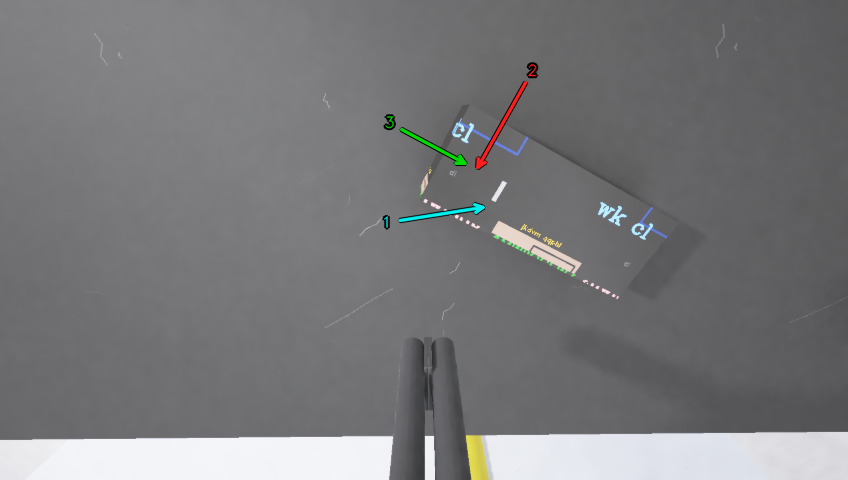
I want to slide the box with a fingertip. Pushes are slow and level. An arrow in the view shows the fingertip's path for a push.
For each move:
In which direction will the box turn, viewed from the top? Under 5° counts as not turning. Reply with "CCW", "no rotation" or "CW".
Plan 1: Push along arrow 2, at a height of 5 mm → CCW
